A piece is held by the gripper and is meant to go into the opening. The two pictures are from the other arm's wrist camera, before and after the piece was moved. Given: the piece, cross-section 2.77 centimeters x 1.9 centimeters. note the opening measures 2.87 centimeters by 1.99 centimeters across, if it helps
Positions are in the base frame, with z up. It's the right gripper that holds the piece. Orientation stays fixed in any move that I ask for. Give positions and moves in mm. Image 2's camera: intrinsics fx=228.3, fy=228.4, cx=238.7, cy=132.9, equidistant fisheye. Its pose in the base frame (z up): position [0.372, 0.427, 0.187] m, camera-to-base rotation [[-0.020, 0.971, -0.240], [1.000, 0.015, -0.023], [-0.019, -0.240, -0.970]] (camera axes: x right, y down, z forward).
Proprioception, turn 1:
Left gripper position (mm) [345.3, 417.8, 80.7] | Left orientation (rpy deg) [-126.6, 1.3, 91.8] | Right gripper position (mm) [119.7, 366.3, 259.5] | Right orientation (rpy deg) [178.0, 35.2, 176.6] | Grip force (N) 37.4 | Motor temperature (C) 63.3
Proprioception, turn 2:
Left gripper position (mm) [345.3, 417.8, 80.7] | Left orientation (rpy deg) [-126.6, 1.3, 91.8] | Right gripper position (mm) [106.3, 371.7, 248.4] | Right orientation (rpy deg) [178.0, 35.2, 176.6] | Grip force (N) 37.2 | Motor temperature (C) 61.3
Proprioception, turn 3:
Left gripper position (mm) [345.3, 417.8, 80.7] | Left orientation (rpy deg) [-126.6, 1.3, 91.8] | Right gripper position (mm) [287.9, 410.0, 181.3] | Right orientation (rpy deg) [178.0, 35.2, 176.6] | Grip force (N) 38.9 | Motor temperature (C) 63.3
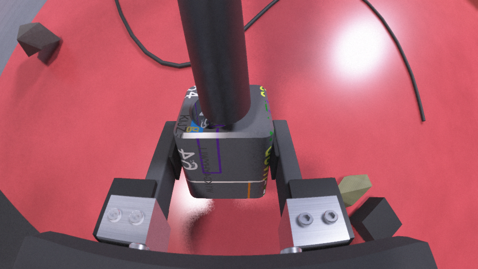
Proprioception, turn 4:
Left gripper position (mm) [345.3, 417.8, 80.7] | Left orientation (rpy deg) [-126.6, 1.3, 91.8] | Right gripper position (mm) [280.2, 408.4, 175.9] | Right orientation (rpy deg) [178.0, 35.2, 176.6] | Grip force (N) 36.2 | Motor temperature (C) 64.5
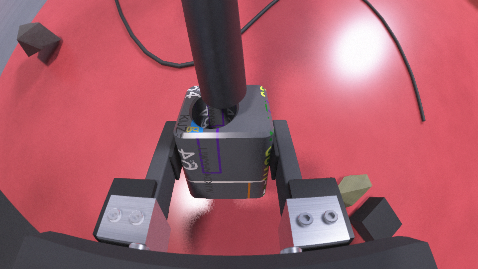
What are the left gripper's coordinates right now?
[345.3, 417.8, 80.7]
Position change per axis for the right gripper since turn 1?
[160.5, 42.1, -83.6]
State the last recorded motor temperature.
64.5 C
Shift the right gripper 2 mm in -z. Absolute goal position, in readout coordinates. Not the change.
[280.2, 408.4, 173.9]
